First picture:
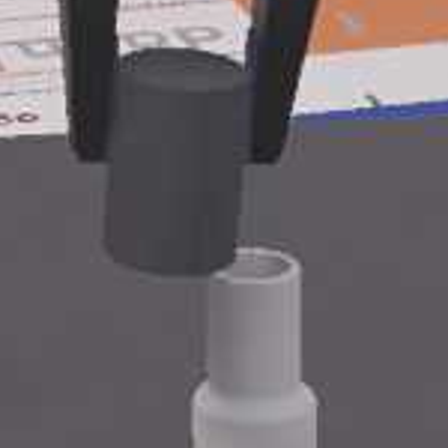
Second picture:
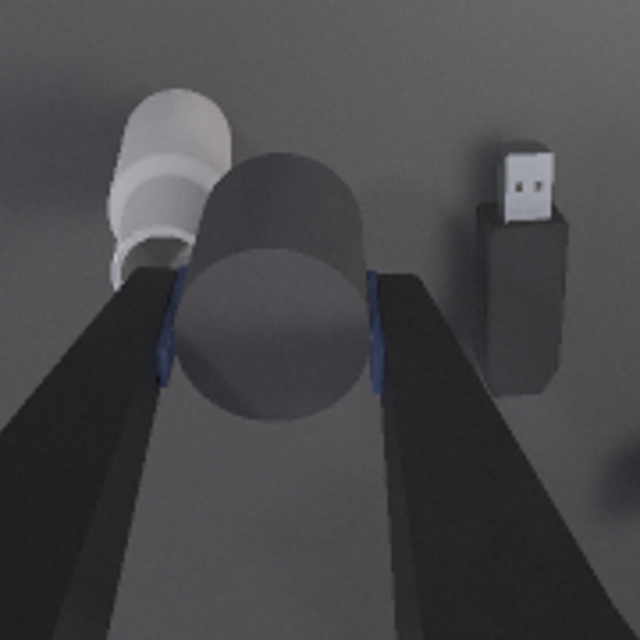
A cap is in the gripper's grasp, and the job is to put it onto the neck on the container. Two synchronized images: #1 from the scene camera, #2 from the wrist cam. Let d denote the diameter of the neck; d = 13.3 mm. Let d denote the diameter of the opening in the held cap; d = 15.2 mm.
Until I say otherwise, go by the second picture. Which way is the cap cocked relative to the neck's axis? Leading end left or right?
right
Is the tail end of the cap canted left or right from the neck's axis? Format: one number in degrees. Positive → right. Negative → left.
-5
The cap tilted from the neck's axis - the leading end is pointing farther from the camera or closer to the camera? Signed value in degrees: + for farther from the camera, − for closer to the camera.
1
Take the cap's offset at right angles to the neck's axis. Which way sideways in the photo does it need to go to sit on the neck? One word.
left
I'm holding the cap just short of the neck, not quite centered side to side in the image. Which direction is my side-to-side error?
Rightward.
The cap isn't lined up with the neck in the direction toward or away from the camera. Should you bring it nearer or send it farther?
Farther
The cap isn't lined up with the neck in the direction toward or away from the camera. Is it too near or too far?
Too near
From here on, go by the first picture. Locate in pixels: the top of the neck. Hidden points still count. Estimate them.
(252, 265)
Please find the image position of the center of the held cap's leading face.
(168, 252)
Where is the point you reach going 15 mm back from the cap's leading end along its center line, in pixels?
(176, 153)
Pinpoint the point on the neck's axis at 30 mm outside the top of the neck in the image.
(250, 69)
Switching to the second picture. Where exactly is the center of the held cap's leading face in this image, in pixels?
(281, 228)
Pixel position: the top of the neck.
(164, 275)
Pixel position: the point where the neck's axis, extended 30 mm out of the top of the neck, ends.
(152, 400)
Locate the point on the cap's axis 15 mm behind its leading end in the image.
(276, 282)
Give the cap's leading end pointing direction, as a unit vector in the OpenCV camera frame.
[0.03, -0.27, 0.96]
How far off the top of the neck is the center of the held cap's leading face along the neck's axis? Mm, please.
6.7 mm
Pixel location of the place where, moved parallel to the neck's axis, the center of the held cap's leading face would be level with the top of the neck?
(278, 206)
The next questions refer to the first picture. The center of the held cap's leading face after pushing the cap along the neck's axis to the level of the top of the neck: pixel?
(169, 296)
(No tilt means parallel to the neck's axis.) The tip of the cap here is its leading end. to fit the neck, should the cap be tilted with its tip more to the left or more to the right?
right
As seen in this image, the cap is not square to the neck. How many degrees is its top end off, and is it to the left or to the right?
5 degrees, to the right
